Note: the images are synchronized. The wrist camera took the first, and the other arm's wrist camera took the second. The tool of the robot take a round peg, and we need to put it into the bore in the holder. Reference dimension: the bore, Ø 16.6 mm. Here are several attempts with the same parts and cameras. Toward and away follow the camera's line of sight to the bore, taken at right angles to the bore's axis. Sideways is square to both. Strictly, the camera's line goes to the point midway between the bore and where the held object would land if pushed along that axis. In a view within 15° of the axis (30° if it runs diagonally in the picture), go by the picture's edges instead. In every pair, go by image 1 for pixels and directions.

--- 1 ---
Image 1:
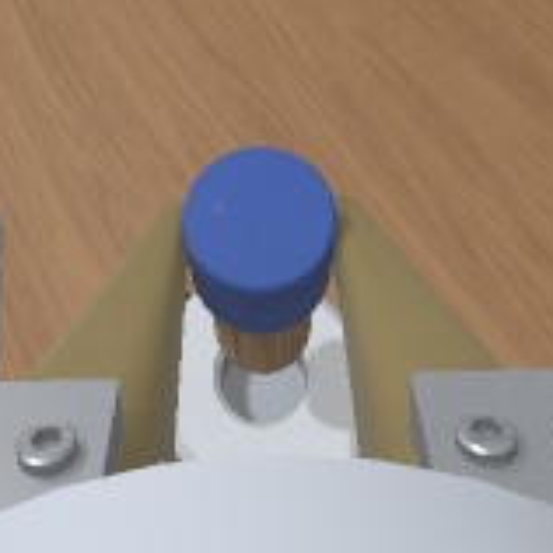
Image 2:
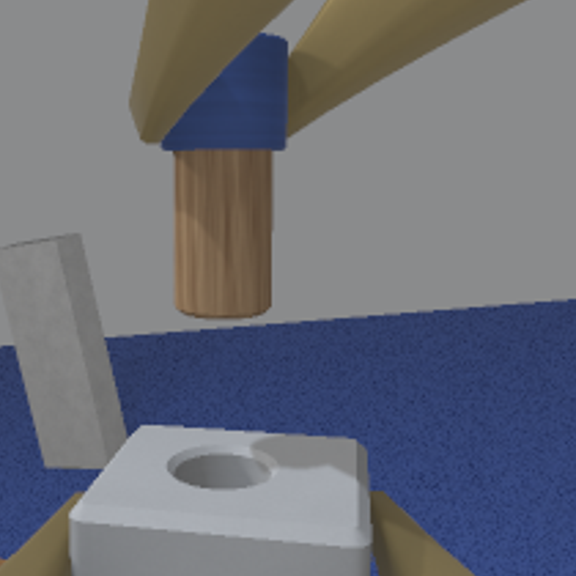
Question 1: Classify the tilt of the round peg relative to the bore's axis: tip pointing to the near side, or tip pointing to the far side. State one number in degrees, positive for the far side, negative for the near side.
0
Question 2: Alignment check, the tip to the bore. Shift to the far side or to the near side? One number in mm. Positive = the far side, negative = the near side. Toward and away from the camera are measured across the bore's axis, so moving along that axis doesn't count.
0
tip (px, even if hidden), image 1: (262, 325)
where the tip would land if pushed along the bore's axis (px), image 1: (264, 374)

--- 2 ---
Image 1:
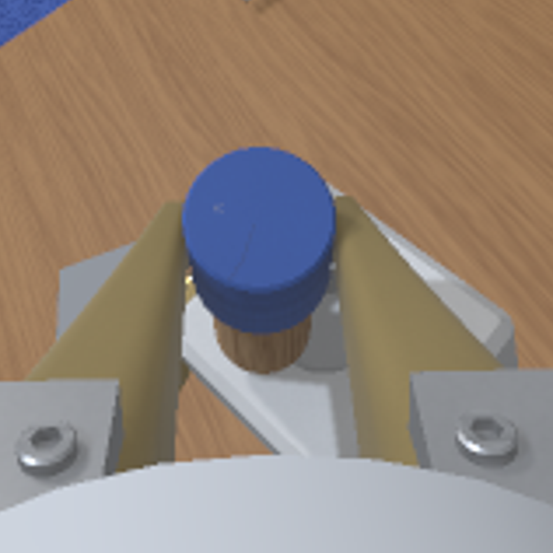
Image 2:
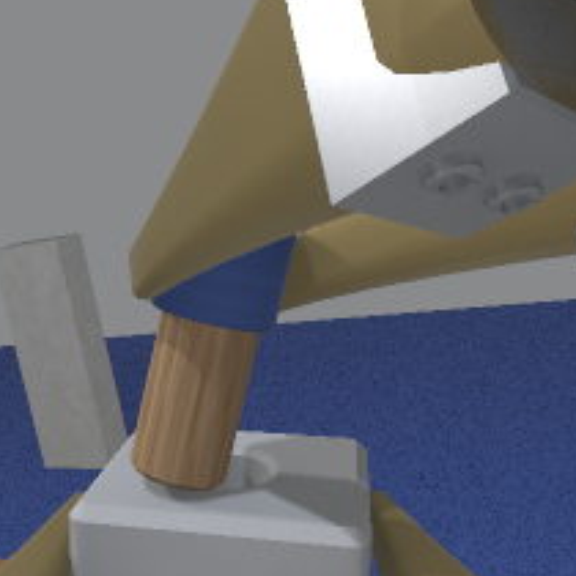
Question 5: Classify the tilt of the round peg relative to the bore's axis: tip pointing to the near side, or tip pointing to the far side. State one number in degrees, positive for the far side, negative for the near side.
9
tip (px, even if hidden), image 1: (262, 325)
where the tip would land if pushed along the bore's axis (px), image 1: (265, 329)

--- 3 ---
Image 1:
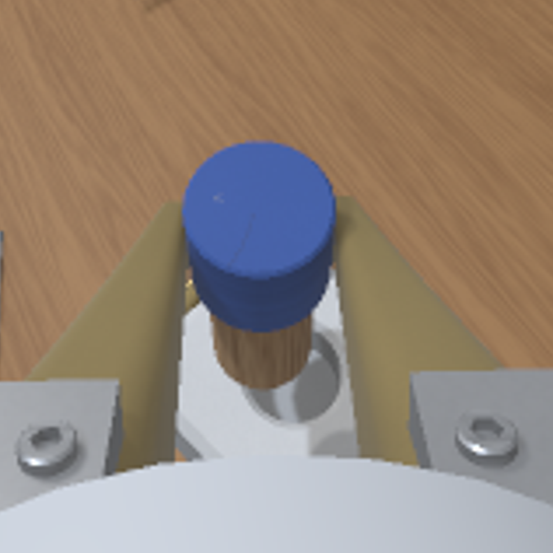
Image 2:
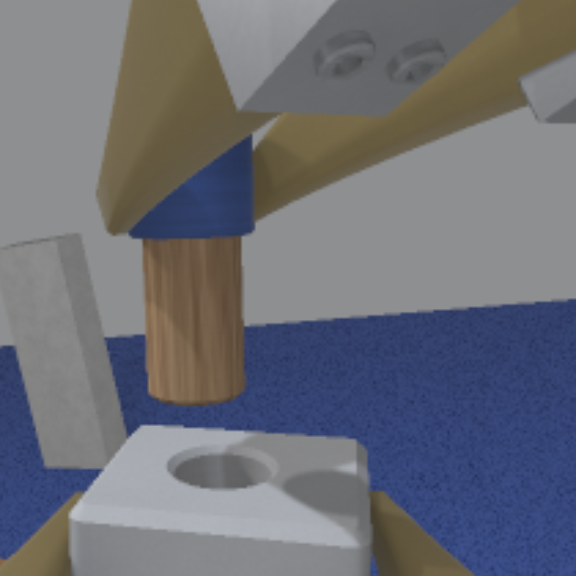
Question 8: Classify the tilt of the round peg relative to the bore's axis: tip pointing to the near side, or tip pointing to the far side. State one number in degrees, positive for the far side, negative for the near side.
-3
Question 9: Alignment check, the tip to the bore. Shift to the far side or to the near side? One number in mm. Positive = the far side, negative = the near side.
0
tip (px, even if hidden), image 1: (262, 342)
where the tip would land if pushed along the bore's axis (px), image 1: (263, 371)

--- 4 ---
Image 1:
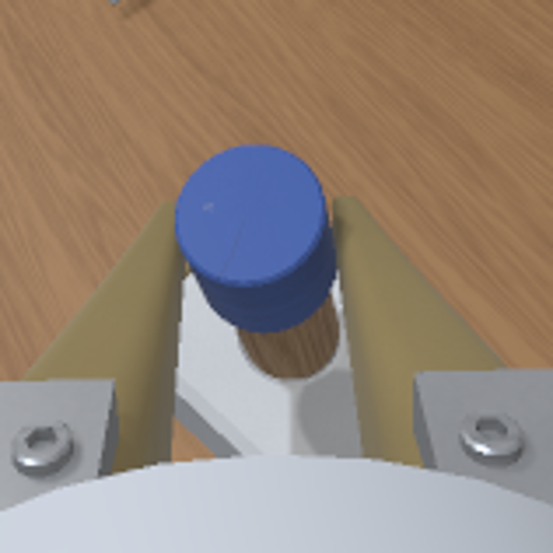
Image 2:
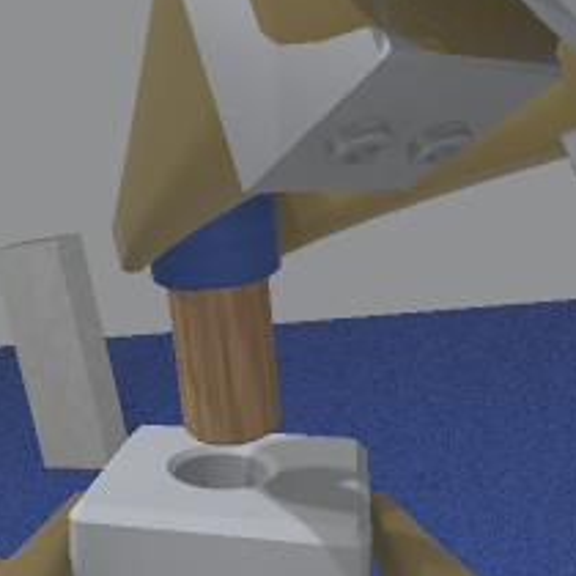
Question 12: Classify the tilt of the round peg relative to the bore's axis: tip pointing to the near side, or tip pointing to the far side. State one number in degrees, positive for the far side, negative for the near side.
2
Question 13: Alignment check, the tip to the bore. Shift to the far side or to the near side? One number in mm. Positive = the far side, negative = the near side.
4
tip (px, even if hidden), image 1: (291, 331)
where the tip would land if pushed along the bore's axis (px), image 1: (291, 351)

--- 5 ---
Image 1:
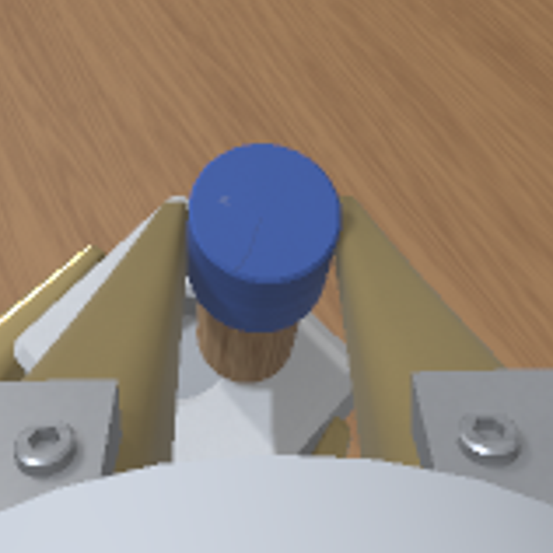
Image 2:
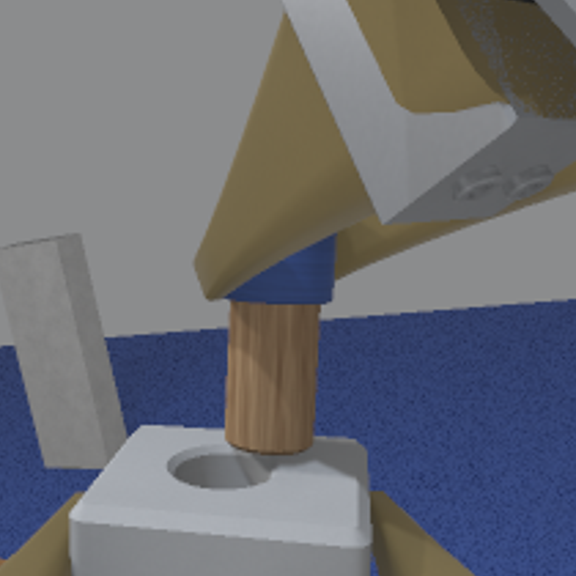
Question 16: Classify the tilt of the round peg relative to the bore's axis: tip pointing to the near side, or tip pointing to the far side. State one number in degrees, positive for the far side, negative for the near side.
-2
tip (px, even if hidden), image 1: (245, 335)
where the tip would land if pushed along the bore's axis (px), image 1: (245, 338)
